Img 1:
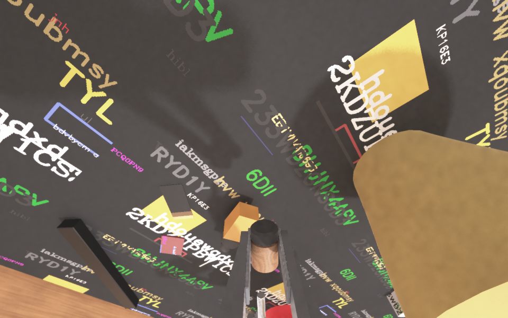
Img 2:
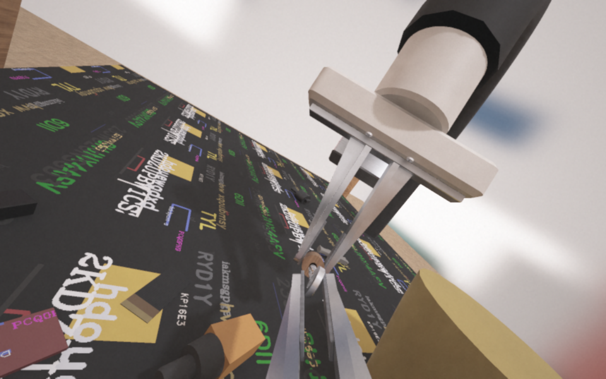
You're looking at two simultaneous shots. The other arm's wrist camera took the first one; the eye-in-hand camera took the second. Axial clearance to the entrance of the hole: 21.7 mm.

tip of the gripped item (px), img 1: (261, 295)
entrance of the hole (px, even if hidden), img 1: (264, 261)
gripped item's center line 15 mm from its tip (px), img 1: (261, 314)
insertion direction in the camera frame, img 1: [-0.03, -0.97, -0.24]
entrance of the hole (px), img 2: (313, 266)
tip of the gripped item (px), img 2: (312, 268)
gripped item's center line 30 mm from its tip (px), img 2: (314, 283)
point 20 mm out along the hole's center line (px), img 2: (314, 274)
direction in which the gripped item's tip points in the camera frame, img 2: [0.01, 0.11, 0.99]
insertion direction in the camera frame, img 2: [0.01, 0.11, 0.99]
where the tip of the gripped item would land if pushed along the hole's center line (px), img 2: (311, 261)
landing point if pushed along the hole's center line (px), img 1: (260, 265)

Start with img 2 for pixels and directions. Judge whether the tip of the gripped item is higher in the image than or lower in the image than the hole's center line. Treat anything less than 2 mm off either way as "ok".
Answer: higher

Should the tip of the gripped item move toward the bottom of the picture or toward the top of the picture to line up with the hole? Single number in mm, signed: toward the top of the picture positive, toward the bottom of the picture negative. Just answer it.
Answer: -3.4

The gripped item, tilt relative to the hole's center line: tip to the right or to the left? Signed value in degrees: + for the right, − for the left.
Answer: 0
